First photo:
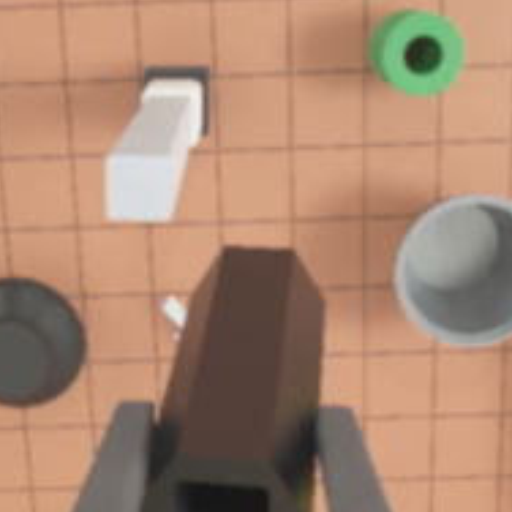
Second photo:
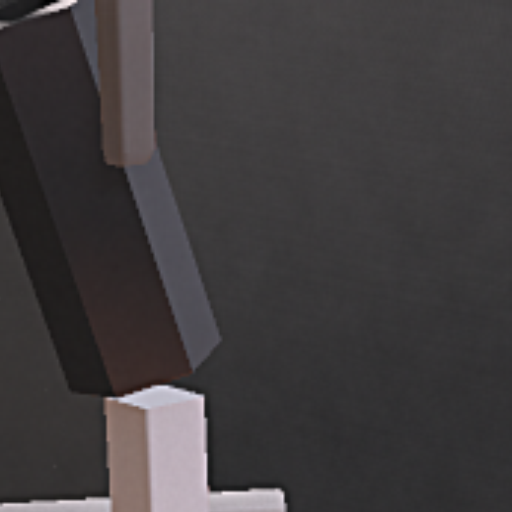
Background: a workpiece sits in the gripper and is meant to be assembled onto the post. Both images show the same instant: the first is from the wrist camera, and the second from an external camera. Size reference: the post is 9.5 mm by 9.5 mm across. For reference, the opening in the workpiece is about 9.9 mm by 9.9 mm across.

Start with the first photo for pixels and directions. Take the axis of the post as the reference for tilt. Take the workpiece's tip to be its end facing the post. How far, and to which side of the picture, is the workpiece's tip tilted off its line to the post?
6° to the right
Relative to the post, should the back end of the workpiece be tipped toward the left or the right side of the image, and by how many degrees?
Toward the right side, 6 degrees
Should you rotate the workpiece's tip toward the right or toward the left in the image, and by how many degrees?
Toward the left, 6°
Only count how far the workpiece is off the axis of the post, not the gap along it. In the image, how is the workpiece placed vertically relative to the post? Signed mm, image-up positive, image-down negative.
-13.9 mm
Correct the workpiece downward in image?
No
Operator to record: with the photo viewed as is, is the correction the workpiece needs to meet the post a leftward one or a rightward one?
Leftward
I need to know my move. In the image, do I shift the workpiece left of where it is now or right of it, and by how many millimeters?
Left of it, 17.4 mm
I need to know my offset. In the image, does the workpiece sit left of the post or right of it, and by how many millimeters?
Right of it, 17.4 mm
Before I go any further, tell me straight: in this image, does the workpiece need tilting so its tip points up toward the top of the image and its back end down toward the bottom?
No
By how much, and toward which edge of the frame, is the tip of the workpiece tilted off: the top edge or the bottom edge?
15° toward the top edge
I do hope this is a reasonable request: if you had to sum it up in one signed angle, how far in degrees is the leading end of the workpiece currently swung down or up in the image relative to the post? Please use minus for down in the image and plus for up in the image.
+15°
